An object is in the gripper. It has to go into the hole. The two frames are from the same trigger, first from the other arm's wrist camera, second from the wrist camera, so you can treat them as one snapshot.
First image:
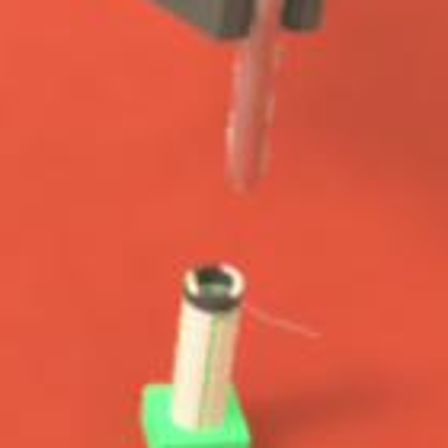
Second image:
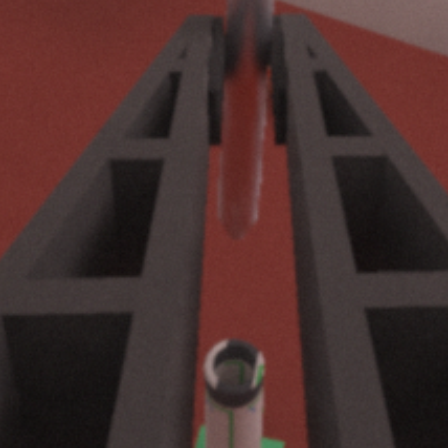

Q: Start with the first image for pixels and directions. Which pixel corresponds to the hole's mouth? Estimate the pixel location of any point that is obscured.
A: [214, 280]
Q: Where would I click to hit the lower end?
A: [243, 186]
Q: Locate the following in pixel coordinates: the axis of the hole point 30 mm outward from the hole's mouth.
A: [233, 142]
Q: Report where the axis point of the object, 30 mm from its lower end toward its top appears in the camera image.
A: [260, 32]
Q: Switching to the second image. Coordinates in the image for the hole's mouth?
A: [234, 364]
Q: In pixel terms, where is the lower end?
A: [236, 232]
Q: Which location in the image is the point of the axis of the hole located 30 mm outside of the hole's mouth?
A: [235, 236]
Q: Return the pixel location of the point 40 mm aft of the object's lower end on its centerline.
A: [248, 27]
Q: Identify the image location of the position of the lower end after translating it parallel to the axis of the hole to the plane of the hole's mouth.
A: [235, 334]
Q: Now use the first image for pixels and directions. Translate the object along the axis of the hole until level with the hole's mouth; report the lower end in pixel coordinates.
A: [227, 299]
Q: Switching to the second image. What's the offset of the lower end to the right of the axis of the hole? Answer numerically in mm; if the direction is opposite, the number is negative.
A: 0.2
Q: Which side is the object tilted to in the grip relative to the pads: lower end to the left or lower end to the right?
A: left
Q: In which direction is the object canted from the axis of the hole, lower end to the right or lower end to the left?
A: left
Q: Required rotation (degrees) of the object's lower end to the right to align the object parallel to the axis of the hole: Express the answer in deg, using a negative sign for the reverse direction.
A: 2
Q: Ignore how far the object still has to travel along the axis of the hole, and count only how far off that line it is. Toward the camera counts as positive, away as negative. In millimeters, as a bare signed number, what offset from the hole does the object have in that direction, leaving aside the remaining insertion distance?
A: -5.9
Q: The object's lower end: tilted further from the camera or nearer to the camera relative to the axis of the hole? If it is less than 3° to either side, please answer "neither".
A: neither
